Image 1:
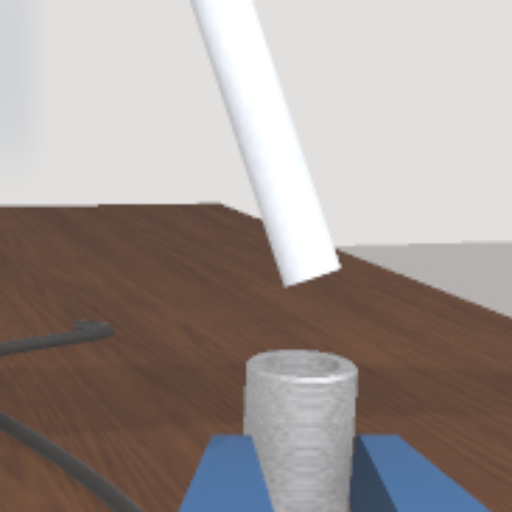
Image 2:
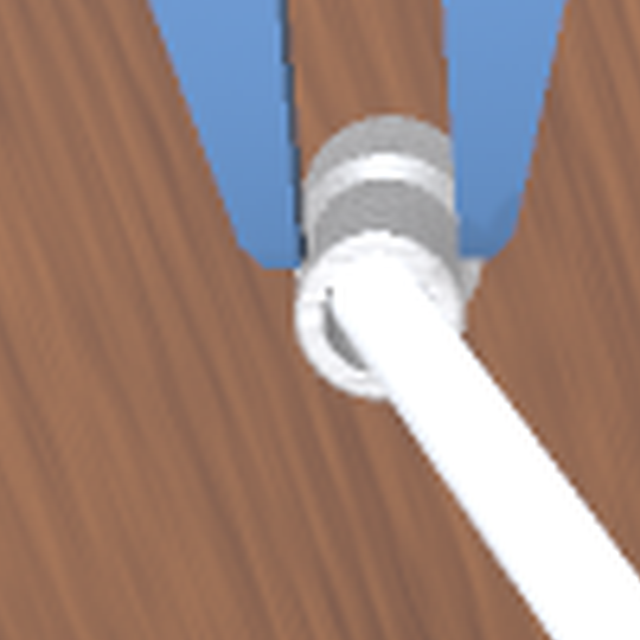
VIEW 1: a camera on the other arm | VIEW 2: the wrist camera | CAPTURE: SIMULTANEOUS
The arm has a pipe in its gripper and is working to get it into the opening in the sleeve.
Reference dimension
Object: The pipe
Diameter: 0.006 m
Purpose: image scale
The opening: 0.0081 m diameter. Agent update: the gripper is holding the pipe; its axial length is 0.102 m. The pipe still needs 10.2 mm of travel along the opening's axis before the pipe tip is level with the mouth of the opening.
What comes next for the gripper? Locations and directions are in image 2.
Tilt the pipe's rear end 19.4 degrees left and 14.3 degrees up in the image, pivoting on its tip. Move the pipe 4 mm down in the image. Then guide it straight in.
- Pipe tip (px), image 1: [312, 278]
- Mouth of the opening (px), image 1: [302, 363]
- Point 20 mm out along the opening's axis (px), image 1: [312, 177]
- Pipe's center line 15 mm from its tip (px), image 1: [266, 139]
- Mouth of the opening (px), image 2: [379, 319]
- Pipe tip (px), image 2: [373, 295]
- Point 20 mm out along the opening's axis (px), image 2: [370, 393]
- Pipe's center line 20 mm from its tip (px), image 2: [476, 440]
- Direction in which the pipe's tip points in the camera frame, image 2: [-0.40, -0.57, 0.72]
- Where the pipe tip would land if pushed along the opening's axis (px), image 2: [377, 261]
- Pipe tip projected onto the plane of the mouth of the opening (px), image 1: [307, 373]
